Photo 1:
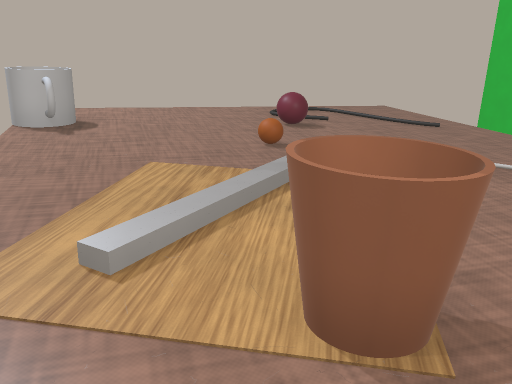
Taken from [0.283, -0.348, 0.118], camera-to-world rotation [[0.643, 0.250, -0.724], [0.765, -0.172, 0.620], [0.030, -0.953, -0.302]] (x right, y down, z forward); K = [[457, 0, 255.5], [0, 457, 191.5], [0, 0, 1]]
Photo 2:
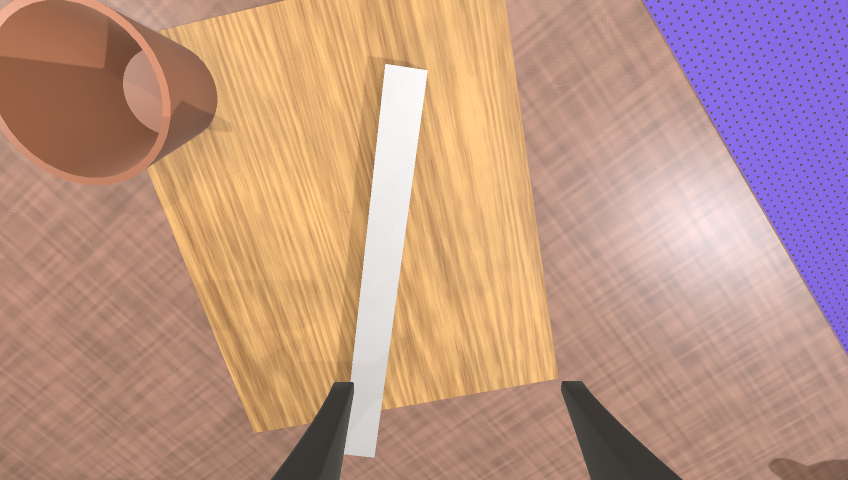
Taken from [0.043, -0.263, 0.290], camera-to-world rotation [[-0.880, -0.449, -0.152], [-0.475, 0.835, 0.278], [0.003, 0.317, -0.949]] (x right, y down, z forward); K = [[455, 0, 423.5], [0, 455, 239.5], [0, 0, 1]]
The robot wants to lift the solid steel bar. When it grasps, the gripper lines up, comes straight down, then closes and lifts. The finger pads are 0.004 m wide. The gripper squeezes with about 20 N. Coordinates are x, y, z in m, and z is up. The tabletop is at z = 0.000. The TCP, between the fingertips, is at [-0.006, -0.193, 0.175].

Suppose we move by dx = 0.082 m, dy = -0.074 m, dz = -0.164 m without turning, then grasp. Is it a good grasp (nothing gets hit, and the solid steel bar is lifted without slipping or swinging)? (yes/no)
no

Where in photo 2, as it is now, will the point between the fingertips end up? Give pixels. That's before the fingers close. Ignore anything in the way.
[375, 53]
